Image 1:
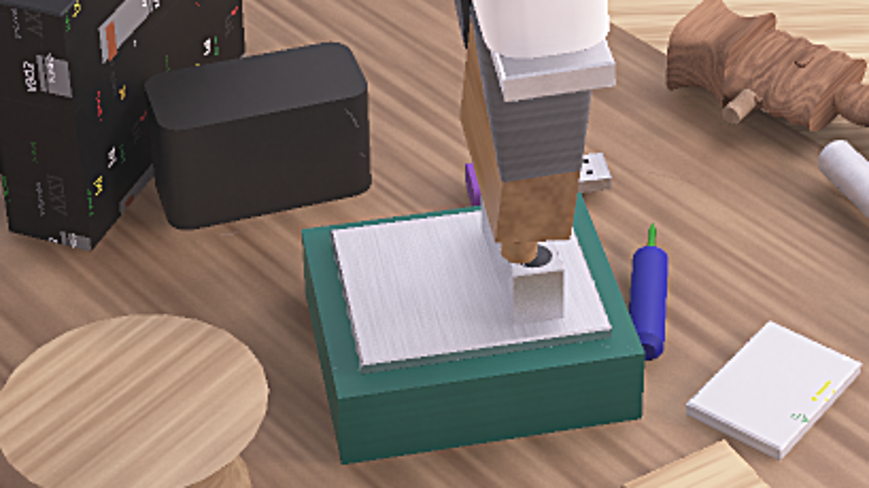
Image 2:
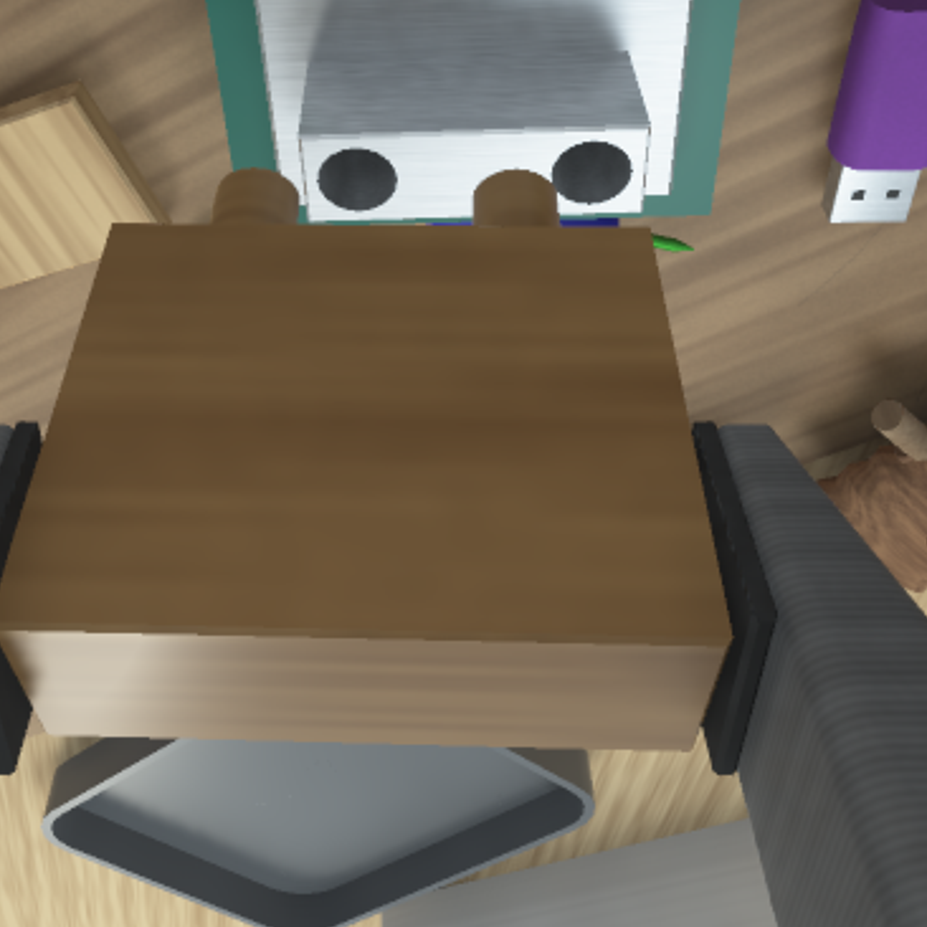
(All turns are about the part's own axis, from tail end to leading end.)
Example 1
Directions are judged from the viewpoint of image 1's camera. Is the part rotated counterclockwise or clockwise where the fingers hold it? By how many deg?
counterclockwise, 1°
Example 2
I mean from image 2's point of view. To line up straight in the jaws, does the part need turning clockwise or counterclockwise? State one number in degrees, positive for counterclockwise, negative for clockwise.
-1
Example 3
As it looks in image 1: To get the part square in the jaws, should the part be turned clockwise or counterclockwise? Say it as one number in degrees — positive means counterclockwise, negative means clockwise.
-1
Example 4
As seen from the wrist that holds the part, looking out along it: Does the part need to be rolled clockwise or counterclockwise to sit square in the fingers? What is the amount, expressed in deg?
clockwise, 1°
